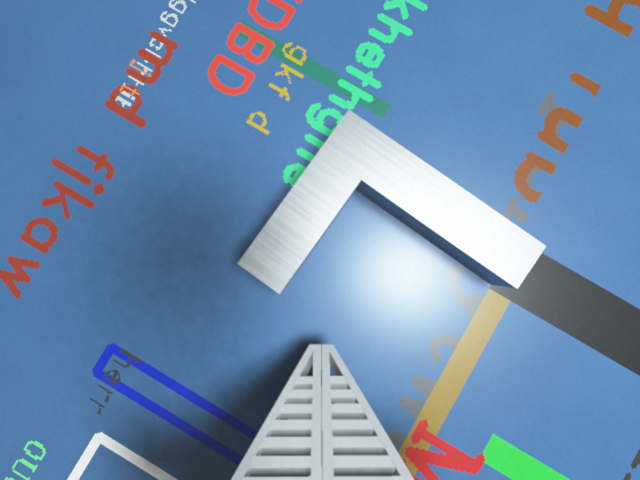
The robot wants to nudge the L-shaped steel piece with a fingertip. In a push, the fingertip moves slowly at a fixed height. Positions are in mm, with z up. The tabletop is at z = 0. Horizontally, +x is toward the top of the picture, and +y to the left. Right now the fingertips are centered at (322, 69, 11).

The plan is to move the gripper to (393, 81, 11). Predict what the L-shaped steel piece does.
It slides, and turns clockwise by about 45° (seen from above).

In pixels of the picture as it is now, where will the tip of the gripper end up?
(289, 157)

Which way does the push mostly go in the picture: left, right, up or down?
up
